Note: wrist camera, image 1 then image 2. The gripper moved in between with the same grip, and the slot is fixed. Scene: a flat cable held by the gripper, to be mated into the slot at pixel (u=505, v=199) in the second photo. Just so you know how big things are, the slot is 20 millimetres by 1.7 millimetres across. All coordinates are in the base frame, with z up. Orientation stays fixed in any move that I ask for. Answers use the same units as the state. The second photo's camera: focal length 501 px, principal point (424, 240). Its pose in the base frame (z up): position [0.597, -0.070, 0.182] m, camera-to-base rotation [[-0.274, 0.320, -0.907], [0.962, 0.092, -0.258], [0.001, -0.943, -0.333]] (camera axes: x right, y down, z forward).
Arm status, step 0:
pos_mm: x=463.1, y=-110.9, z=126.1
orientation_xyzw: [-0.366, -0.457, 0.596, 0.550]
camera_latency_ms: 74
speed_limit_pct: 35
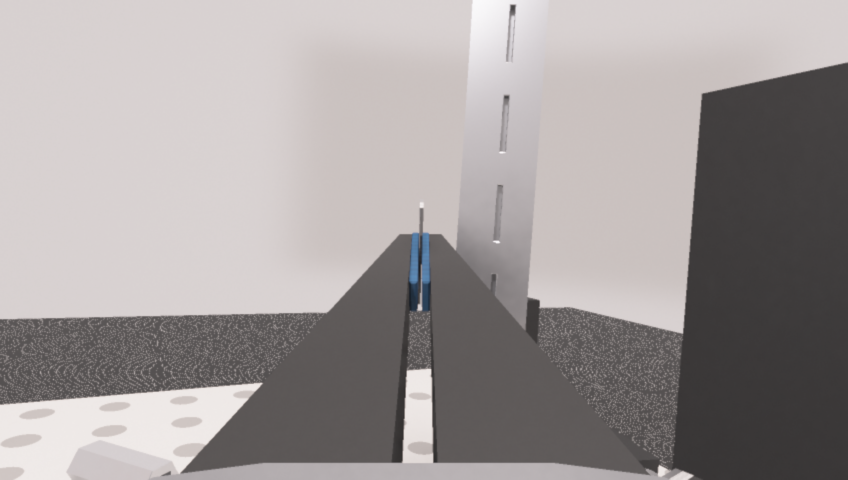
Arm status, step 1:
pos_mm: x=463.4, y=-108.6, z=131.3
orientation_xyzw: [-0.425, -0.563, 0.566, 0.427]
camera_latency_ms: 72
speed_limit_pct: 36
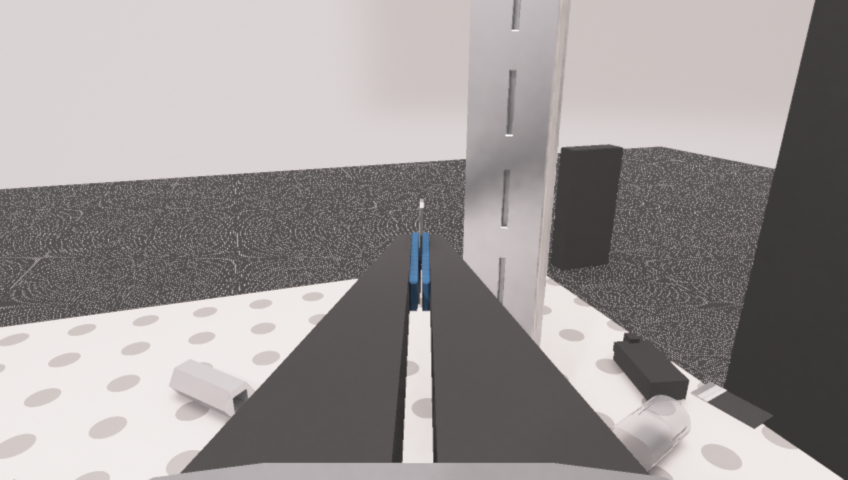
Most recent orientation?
[-0.425, -0.563, 0.566, 0.427]
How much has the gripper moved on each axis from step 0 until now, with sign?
x=0.3, y=2.3, z=5.2
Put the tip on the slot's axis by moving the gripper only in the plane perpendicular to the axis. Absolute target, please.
x=463.4, y=-83.6, z=138.3
